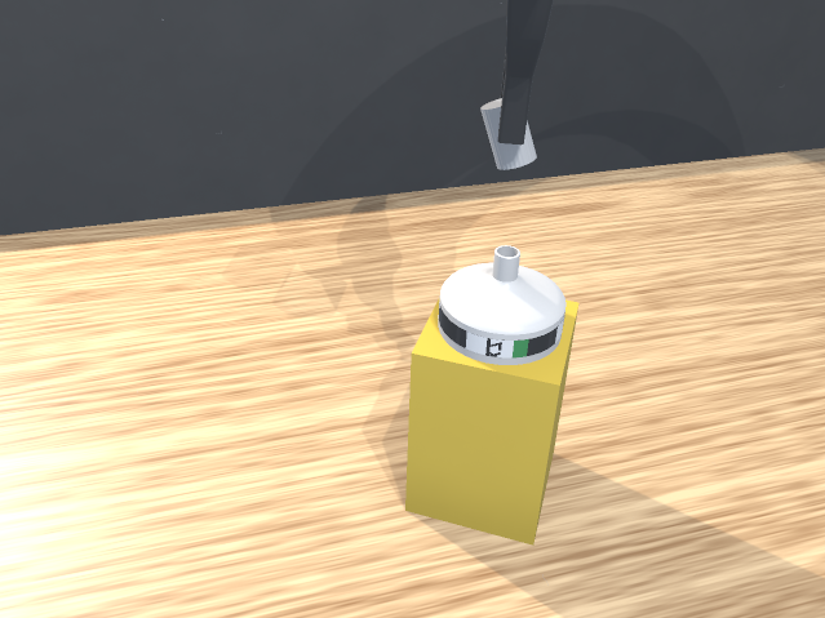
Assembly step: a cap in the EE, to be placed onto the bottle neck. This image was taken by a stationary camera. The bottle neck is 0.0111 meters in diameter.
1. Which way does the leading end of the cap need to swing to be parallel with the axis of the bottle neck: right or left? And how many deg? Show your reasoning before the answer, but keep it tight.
Leading end at (516, 162)
20 mm back along its center line: (504, 115)
If it were straight, that would be at (521, 115)
The difference has a component of 17.8 px left
At about 2.54 px/mm, that's 17.8 / 2.54 = 7.0 mm
Its rear end leans asin(7.0 / 20) = 20° that way, so its leading end points right
Answer: 20° left
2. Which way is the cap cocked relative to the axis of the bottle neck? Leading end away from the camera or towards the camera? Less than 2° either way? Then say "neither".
Towards
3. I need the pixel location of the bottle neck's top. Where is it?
(507, 251)
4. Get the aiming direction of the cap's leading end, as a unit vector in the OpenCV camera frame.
[0.31, 0.89, 0.33]
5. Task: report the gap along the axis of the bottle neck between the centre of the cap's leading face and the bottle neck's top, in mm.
40.8
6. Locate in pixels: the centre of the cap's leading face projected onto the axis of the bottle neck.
(517, 165)
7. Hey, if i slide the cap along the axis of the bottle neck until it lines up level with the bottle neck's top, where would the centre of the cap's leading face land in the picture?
(507, 248)
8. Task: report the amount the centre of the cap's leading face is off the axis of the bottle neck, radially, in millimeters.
2.8
